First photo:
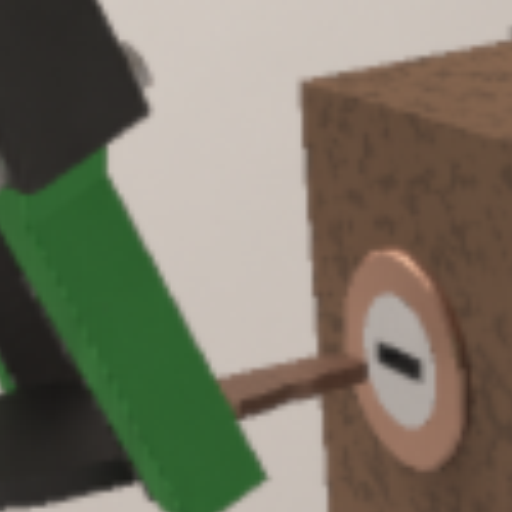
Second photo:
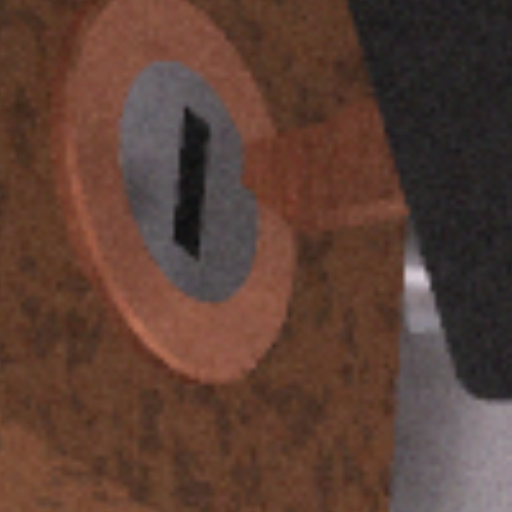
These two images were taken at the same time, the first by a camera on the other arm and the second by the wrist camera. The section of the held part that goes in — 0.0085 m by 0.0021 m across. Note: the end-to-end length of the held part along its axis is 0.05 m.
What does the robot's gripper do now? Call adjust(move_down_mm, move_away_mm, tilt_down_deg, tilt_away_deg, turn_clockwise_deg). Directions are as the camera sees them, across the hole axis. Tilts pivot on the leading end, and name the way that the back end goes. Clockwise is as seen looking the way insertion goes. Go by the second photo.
adjust(-0.1, 0.2, 0, 0, 0)
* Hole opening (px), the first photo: (399, 361)
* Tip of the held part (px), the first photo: (362, 368)
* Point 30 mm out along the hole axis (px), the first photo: (142, 420)
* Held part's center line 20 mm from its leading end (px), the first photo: (190, 408)
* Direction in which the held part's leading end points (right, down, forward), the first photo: [0.94, -0.20, 0.28]
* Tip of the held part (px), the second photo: (252, 172)
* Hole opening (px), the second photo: (190, 182)
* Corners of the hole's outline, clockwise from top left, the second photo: (183, 104), (209, 126), (197, 261), (171, 240)
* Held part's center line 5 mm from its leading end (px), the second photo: (325, 157)
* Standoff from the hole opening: 4.4 mm
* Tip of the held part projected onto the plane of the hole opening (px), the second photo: (189, 184)
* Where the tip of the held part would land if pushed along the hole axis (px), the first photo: (398, 360)
